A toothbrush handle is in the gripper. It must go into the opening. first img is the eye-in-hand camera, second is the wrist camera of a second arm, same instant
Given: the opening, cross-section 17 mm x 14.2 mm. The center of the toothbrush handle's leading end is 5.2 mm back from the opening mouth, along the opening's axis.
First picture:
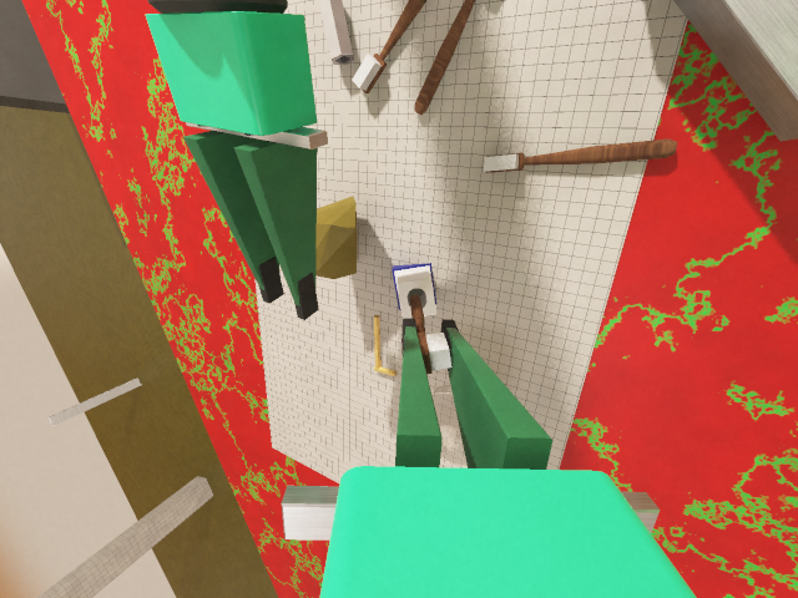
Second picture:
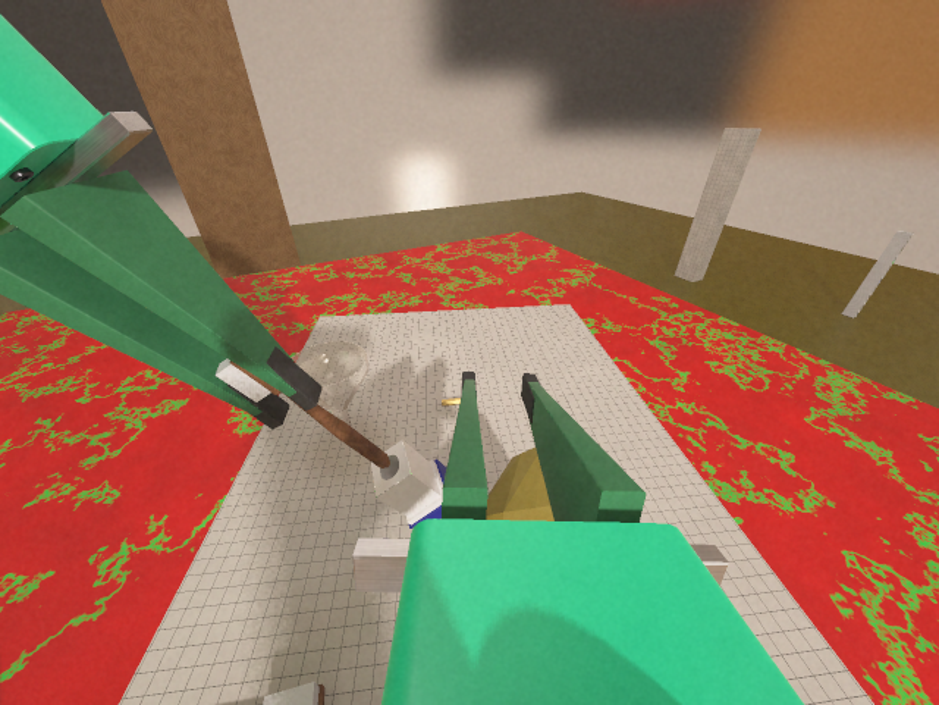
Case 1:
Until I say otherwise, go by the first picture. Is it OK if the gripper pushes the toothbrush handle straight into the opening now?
Yes. It's lined up and straight, so slide it straight in.
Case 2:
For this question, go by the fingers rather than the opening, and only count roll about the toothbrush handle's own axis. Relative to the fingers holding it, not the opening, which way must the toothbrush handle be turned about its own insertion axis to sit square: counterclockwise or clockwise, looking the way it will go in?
Clockwise
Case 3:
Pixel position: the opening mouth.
[417, 299]
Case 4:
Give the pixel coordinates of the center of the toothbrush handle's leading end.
[414, 299]
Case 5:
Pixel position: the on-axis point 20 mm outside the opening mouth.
[418, 306]
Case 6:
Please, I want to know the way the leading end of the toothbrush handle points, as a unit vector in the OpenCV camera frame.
[0.00, -0.26, 0.97]
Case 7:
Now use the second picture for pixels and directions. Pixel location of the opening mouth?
[389, 467]
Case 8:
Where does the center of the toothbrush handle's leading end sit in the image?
[387, 463]
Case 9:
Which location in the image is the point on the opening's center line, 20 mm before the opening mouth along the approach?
[369, 452]
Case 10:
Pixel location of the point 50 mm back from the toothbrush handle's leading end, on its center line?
[330, 422]
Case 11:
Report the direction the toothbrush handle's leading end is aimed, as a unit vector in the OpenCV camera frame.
[0.45, 0.63, 0.63]
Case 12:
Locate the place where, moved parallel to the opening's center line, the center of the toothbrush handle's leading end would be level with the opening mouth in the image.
[392, 467]
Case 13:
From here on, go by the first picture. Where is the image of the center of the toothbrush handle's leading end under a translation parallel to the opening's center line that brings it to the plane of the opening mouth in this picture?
[414, 297]
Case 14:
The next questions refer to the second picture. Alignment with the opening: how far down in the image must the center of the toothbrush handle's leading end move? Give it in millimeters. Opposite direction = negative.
0.9
